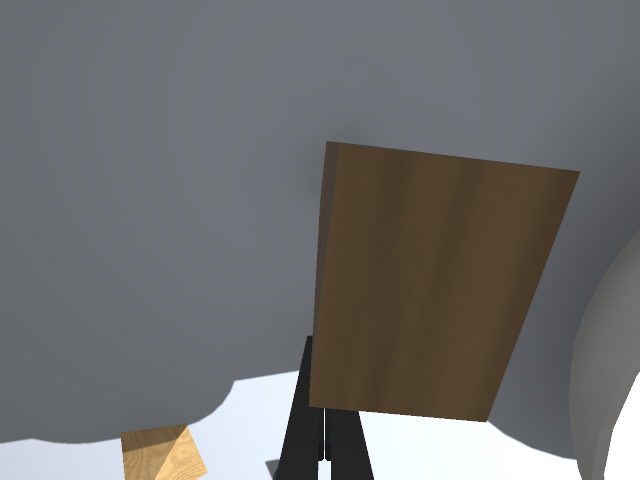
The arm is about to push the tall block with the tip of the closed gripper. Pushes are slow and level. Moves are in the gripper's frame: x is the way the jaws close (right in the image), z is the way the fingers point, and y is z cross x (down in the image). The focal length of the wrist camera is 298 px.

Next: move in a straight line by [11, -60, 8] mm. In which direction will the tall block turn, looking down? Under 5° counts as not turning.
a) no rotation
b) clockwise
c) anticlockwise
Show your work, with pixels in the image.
The push goes from [324, 343] to [357, 190].
In the image, it goes mostly up.
The center of mass is at [358, 197]. Projected to the push's height, it's at [345, 176].
The push's line passes right of the center of mass.
Pushing up, right of the center of mass, turns it counterclockwise.
Answer: c
